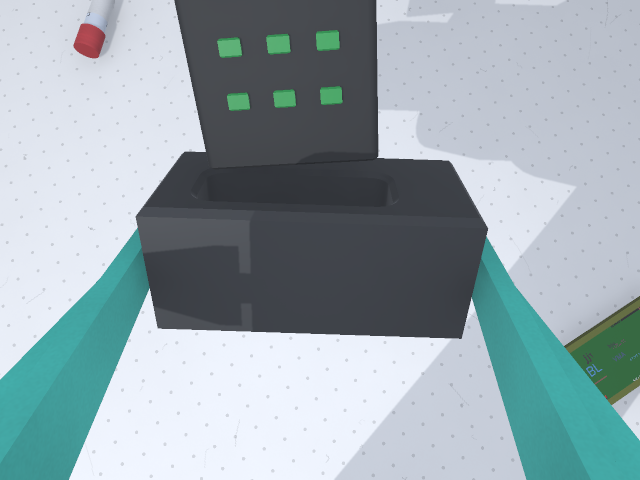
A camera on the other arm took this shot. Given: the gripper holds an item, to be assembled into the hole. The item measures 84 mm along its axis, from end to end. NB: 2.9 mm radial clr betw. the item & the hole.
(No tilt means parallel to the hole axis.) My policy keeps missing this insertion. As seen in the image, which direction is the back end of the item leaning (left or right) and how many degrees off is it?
Left, 5.8 degrees
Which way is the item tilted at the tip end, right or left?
Right
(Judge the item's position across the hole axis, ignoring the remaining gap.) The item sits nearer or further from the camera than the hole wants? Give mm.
Further, 6.2 mm.
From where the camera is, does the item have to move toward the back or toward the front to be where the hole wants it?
front
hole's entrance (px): (296, 185)
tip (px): (294, 156)
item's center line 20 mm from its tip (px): (286, 78)
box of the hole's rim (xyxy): [197, 168, 392, 203]
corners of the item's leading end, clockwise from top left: (220, 153), (373, 144), (376, 160), (211, 169)
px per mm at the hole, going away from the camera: 1.6
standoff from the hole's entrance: 5.4 mm
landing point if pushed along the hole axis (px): (294, 175)
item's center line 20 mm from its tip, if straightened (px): (294, 78)
